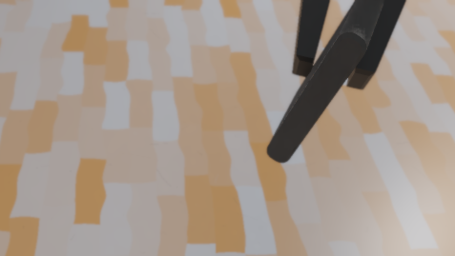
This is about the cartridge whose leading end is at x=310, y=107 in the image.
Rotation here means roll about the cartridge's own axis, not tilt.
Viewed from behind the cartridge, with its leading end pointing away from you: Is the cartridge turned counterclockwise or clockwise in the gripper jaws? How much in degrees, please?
counterclockwise, 16°

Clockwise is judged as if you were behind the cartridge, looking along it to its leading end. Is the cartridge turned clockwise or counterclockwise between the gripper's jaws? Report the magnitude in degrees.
counterclockwise, 16°

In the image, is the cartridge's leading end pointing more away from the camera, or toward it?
toward
